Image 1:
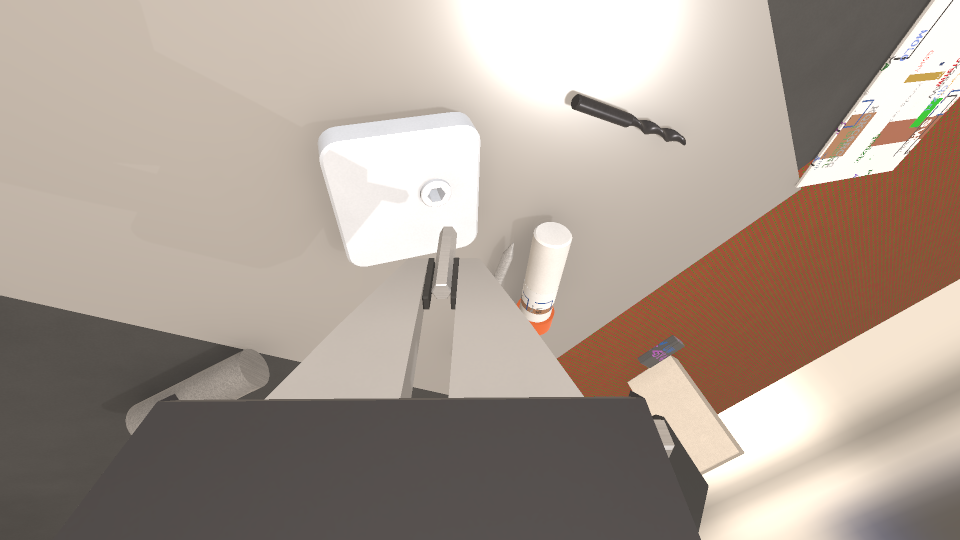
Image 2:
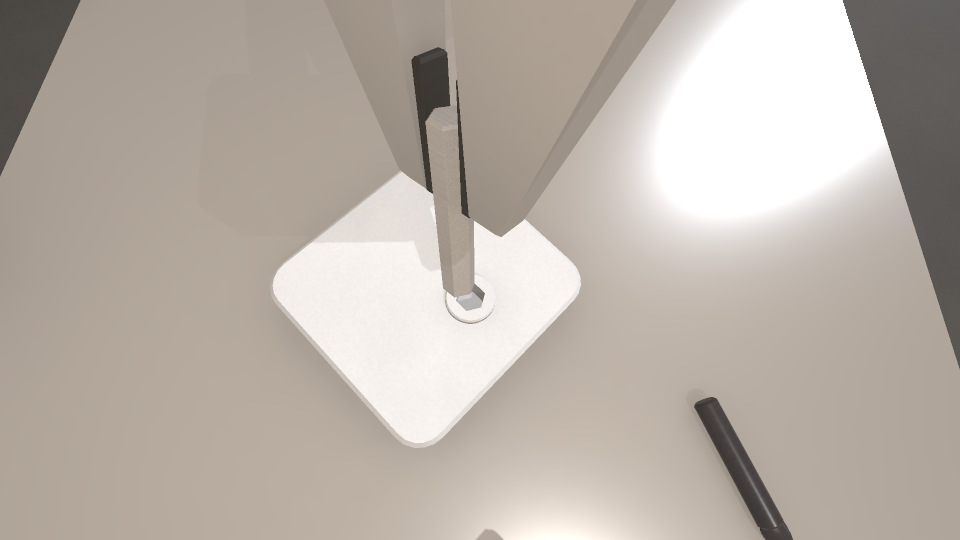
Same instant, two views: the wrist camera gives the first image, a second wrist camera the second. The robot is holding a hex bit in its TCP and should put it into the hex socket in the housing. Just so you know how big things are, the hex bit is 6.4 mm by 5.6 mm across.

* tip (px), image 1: (448, 232)
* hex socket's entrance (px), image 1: (436, 194)
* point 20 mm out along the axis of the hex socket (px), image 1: (450, 228)
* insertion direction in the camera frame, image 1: [-0.31, -0.71, 0.63]
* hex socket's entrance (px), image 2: (470, 296)
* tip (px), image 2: (459, 286)
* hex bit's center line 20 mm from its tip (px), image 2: (454, 208)
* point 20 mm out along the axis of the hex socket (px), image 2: (474, 269)
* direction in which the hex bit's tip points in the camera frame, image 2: [0.00, 0.64, 0.76]
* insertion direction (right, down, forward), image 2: [-0.07, 0.31, 0.95]
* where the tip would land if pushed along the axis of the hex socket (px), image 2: (457, 307)
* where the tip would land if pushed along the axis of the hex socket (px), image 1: (436, 203)
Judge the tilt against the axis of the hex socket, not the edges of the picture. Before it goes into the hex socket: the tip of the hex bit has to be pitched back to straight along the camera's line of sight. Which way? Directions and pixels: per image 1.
Toward the lens
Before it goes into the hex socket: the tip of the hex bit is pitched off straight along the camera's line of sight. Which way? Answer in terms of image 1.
Away from the lens
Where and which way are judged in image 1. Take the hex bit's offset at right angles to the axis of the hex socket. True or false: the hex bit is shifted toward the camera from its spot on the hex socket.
False
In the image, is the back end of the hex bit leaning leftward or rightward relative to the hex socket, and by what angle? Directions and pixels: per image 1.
Leftward, 14°
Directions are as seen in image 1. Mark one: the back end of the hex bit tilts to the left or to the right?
left
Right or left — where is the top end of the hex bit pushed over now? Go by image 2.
It is pushed over to the left.
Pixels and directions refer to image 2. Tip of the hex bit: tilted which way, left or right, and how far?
3° to the right
